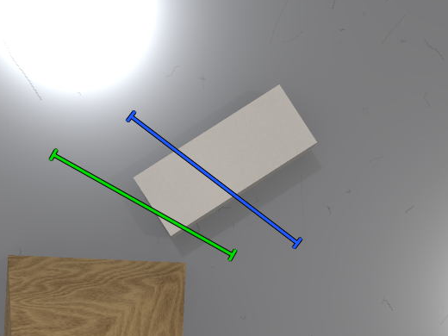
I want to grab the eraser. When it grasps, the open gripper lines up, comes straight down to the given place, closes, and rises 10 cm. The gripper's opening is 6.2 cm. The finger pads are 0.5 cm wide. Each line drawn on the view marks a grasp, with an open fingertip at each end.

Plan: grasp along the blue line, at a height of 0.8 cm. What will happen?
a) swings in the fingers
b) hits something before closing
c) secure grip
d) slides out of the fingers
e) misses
c
